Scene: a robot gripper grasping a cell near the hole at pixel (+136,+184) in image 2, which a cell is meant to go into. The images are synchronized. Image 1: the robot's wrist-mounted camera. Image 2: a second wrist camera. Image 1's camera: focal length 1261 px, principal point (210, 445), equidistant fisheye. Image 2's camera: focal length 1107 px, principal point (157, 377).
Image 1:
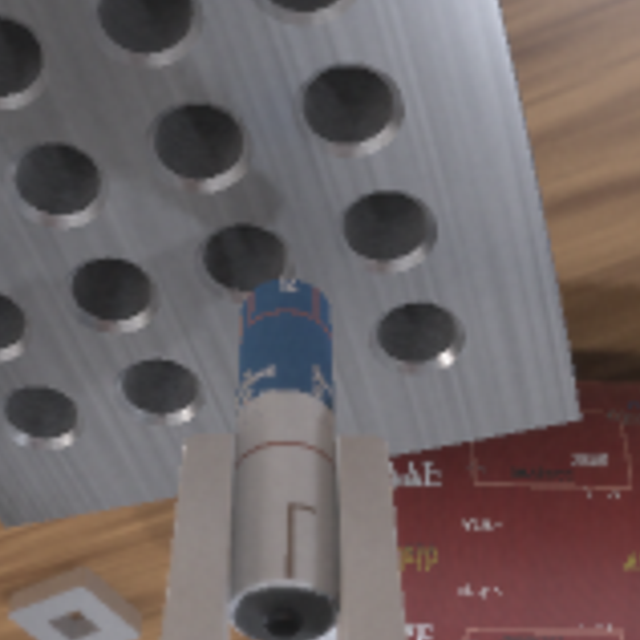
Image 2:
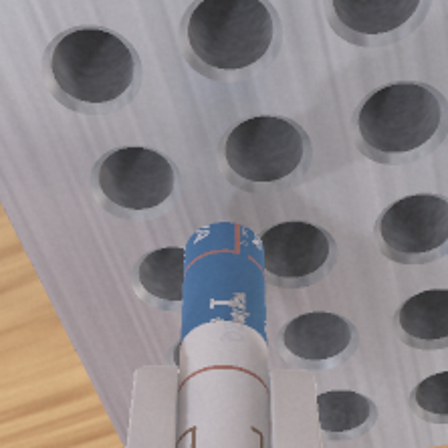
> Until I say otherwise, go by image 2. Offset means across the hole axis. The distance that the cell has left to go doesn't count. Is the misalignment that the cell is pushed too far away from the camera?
No
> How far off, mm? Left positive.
-13 mm
